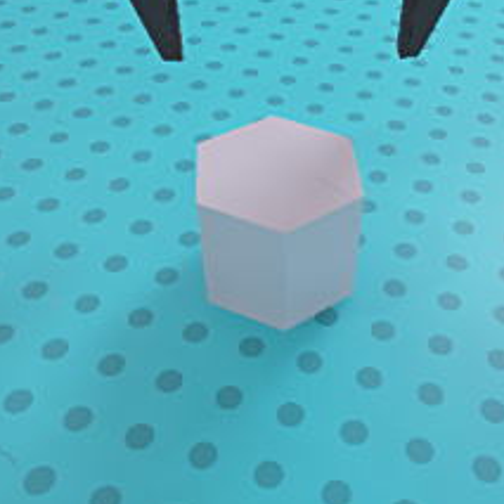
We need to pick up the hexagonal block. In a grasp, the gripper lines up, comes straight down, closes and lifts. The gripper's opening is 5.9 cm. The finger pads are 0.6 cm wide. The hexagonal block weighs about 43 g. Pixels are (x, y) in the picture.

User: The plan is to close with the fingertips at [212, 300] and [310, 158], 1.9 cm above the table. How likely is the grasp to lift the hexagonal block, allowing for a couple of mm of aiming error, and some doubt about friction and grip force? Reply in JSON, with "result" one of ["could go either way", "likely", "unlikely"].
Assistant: {"result": "likely"}
